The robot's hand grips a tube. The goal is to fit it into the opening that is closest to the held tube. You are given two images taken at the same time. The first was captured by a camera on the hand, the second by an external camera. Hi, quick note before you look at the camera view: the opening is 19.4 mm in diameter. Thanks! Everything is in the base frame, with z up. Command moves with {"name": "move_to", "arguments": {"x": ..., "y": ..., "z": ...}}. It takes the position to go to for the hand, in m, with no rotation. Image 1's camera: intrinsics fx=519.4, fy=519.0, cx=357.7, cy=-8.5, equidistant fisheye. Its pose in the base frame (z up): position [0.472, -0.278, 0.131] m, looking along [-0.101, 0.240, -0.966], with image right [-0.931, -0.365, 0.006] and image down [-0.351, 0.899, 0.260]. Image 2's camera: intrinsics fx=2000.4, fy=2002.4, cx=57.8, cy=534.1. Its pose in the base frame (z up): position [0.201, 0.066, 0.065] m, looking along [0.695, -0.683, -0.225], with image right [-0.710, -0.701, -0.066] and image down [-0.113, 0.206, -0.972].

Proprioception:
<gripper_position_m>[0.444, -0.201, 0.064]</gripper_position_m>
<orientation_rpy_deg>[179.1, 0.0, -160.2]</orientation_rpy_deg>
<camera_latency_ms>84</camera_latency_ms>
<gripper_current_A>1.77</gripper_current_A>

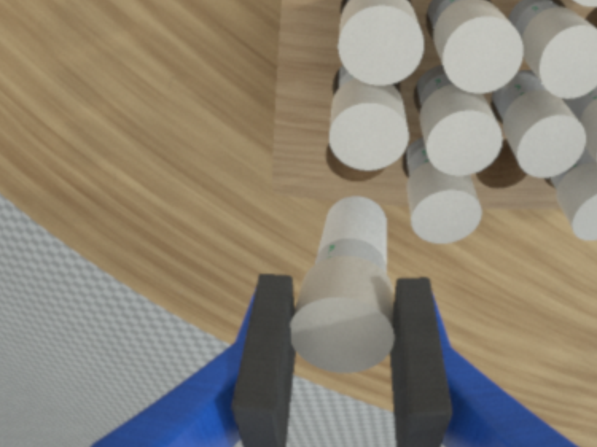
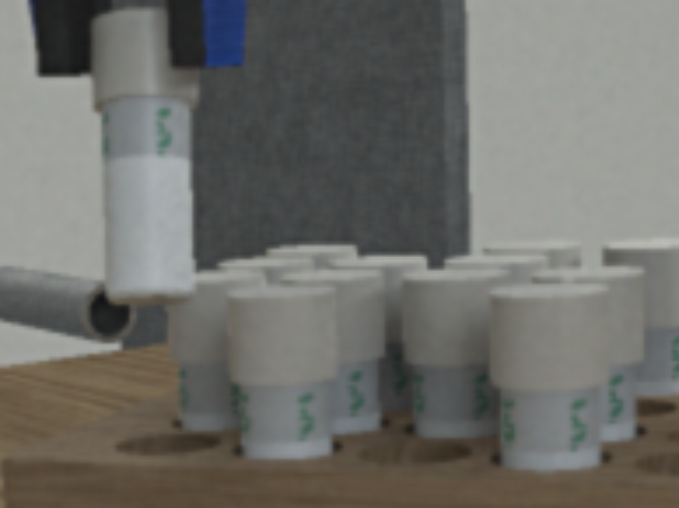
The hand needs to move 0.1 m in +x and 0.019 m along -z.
{"name": "move_to", "arguments": {"x": 0.544, "y": -0.201, "z": 0.045}}
